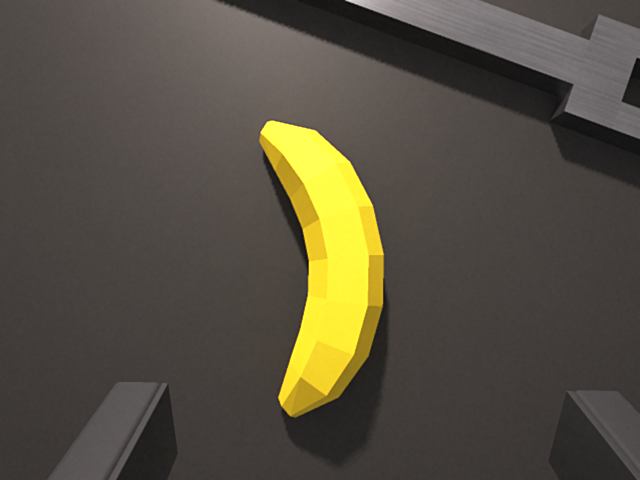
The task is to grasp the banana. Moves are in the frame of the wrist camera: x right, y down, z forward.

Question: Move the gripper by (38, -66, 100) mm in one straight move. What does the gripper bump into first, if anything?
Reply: The banana

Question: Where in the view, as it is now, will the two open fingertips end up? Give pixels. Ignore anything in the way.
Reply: (327, 191) and (517, 193)

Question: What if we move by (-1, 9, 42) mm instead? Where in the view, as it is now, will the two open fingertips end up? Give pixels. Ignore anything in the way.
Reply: (213, 392) and (481, 397)

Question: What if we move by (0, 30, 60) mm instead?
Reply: (228, 430) and (466, 434)

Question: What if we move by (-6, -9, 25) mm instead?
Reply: (181, 352) and (486, 357)

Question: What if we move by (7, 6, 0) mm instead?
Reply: (201, 446) and (584, 453)
